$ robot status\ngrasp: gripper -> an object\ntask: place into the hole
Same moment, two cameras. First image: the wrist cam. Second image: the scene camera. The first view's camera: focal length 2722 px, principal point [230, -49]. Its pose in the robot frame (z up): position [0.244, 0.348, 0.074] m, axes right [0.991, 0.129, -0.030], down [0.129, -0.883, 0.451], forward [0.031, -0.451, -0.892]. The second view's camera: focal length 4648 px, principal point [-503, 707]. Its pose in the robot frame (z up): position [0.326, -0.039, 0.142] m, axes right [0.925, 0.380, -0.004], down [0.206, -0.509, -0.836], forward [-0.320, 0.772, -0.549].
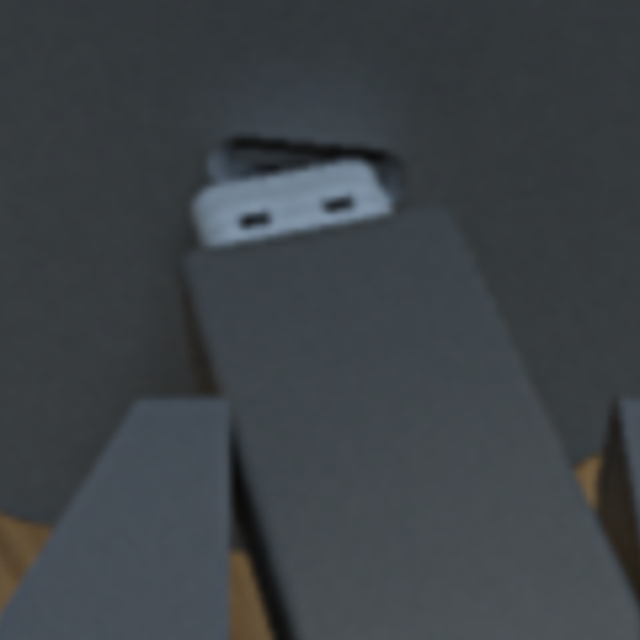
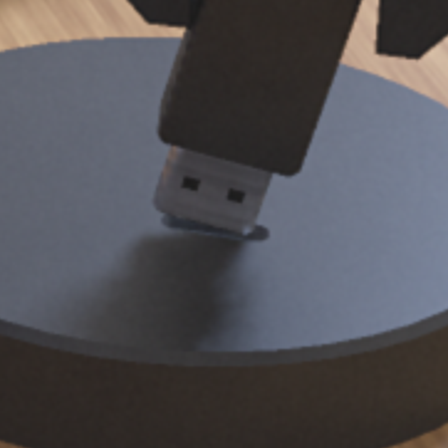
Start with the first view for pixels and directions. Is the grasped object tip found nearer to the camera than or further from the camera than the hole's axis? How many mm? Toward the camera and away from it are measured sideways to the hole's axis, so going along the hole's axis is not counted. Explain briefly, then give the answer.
The first view: tip at [283, 195], hole at [308, 171]
The second view: tip at [201, 217], hole at [215, 227]
Let g be the gap along the axis, d the offset away from the first view's camera, and s the offset to the right in the first view
s ≈ -1.1 mm
In the first view it looks 1.0 mm out along the axis: 0.52 g + 0.85 d + 0.01 s = 1.0
In the second view it looks 0.7 mm out along the axis: 0.89 g - 0.45 d - 0.04 s = 0.7
Solving: g = 1.0 mm, d = 0.6 mm
So: further, 0.6 mm
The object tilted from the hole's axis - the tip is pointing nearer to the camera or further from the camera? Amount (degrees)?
nearer, 1°
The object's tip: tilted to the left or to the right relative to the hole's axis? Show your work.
Tip at [283, 195]
20 mm back along its center line: [393, 481]
If it were straight, that would be at [276, 480]
The difference has a component of 117.3 px to the right
At about 26.81 px/mm, that's 117.3 / 26.81 = 4.4 mm
Its rear end leans asin(4.4 / 20) = 13° that way, so its tip points to the left
So: left
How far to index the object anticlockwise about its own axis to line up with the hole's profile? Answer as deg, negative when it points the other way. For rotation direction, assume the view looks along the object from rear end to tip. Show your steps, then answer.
Across its tip, its midline runs from [191, 212] to [373, 178]
Matched to the hole, that would run from [191, 197] to [373, 193]
So it's rolled about 11° anticlockwise
So: -11
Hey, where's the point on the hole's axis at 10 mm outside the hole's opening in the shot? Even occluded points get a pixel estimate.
[307, 300]
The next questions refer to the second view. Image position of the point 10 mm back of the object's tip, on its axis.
[239, 109]
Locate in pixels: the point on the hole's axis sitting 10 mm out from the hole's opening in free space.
[225, 112]
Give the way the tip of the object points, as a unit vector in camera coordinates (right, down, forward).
[-0.20, 0.78, 0.60]
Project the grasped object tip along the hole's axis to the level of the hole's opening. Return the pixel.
[200, 228]
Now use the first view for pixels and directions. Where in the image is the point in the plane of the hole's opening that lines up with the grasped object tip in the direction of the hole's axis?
[283, 183]
